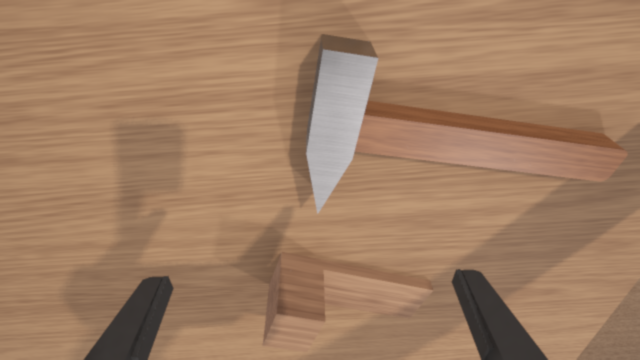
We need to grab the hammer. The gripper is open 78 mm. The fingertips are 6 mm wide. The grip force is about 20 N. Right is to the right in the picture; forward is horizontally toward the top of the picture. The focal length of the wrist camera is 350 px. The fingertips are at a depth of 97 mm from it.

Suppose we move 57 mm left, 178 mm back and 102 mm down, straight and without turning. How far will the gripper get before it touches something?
About 165 mm
